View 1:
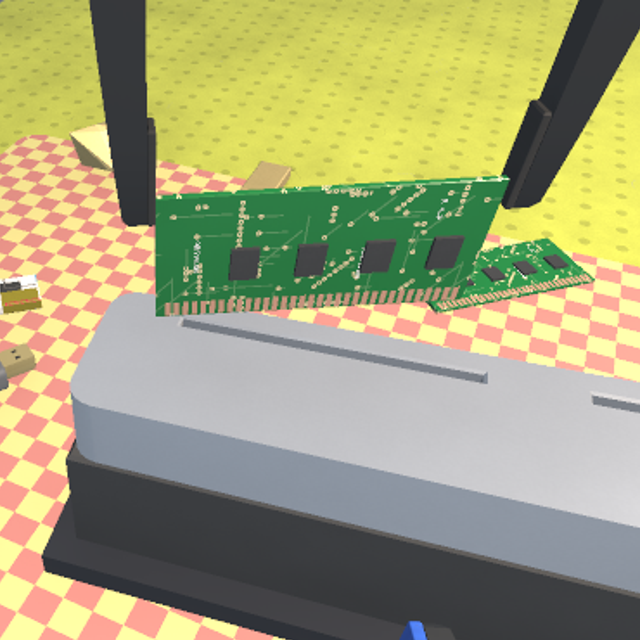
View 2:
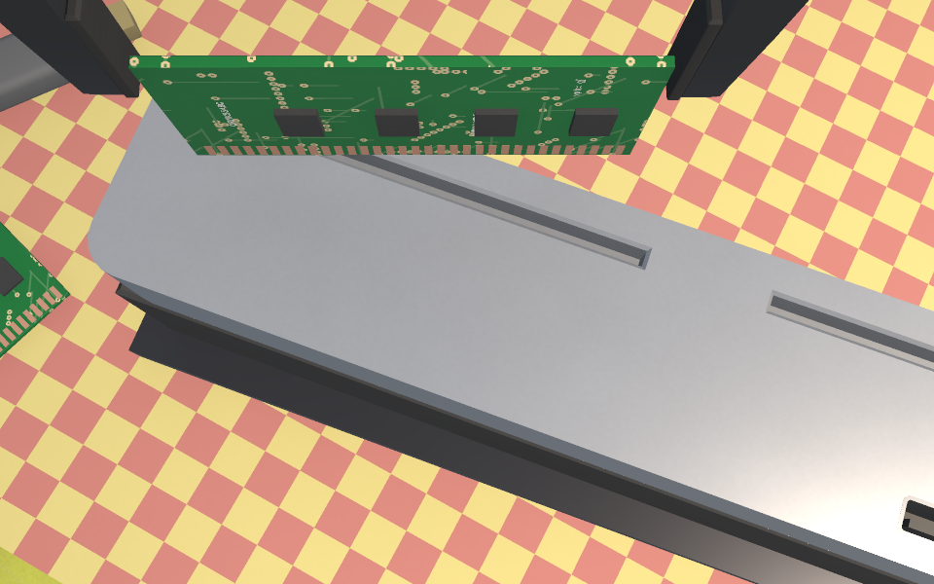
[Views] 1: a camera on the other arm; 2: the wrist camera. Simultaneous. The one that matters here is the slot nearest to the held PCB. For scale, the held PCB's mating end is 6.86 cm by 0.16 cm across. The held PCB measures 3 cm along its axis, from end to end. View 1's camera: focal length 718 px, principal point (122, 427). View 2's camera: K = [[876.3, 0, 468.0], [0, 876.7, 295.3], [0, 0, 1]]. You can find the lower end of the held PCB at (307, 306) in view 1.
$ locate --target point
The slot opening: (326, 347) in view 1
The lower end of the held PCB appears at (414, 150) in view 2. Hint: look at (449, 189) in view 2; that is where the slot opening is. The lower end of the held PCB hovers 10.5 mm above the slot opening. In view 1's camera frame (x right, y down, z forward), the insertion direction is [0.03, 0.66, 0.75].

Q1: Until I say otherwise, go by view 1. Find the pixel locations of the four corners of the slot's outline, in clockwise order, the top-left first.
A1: (183, 317), (483, 372), (483, 381), (180, 324)

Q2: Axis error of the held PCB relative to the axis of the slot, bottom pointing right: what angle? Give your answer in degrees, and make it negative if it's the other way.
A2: 0

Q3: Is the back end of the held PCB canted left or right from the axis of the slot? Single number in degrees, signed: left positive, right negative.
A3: 0

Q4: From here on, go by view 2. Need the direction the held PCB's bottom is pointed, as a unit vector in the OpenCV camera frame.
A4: [-0.01, 0.21, 0.98]

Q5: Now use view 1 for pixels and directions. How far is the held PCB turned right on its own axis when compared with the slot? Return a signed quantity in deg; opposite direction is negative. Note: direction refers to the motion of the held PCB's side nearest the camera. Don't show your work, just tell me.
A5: 20

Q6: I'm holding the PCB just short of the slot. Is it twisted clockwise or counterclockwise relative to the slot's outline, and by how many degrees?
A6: Counterclockwise, 20 degrees.

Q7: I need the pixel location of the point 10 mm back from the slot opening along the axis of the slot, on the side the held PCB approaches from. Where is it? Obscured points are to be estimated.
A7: (334, 314)

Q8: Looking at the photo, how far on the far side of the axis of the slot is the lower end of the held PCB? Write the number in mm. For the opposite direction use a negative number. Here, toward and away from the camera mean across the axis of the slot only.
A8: 0.5

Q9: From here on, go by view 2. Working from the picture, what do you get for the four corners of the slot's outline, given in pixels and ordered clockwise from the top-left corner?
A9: (263, 115), (646, 249), (641, 265), (256, 130)

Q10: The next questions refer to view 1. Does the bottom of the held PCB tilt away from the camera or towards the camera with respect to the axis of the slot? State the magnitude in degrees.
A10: away, 1°

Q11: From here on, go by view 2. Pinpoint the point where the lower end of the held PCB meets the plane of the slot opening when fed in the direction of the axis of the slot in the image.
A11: (416, 174)

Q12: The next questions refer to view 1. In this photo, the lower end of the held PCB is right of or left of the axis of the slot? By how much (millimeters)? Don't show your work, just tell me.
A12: left, 6.2 mm

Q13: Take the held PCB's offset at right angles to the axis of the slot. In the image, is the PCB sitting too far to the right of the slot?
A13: No

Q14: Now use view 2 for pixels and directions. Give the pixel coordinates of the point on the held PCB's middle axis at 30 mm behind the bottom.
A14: (402, 61)

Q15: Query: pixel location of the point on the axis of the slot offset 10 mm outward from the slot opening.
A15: (449, 167)

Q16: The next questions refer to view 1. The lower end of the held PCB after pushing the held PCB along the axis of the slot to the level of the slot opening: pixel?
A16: (299, 341)
